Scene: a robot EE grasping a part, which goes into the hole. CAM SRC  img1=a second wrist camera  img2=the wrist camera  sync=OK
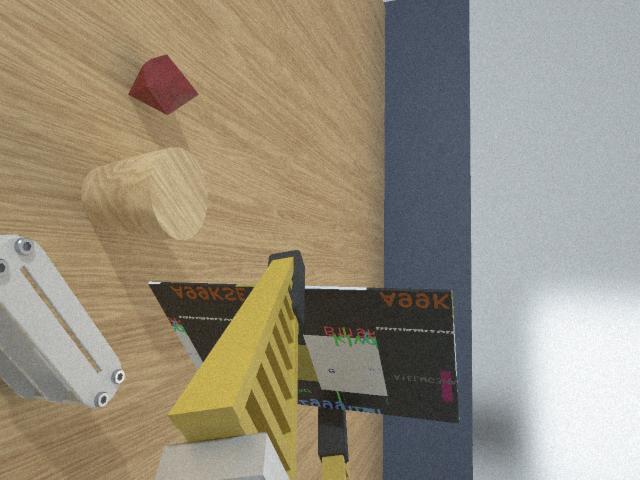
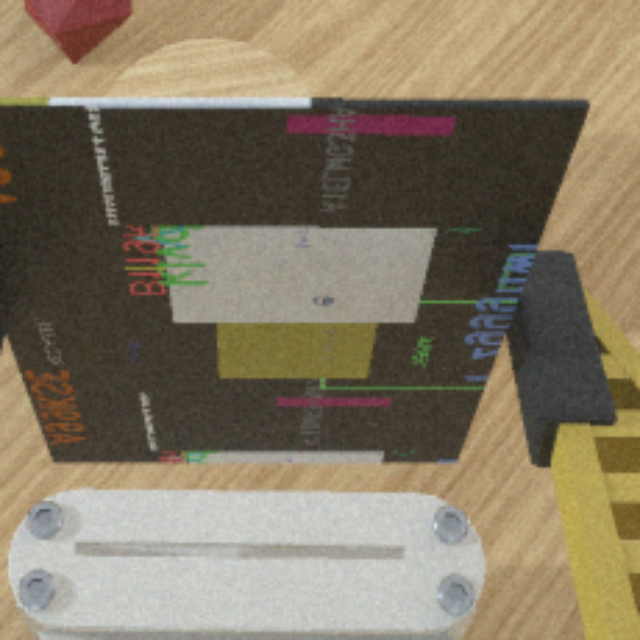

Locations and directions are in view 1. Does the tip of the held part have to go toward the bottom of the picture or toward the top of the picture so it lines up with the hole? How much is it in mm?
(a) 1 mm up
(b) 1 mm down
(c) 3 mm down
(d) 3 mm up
d
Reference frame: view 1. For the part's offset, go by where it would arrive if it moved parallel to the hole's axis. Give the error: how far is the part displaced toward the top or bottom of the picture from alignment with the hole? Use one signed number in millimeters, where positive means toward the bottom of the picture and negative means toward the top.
+3 mm
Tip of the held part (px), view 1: (182, 343)
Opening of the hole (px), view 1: (65, 325)
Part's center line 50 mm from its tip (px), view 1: (327, 354)
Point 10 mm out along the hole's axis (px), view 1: (86, 326)
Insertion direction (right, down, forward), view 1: [-0.94, 0.01, 0.33]
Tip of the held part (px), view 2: (255, 460)
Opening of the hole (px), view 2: (240, 550)
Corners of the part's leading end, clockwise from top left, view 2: (64, 456), (445, 456), (446, 463), (63, 463)
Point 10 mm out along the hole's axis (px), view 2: (239, 533)
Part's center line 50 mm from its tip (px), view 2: (256, 296)
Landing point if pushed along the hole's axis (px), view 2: (255, 563)
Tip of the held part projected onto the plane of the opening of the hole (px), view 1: (65, 334)
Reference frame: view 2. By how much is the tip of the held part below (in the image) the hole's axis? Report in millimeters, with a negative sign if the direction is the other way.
2
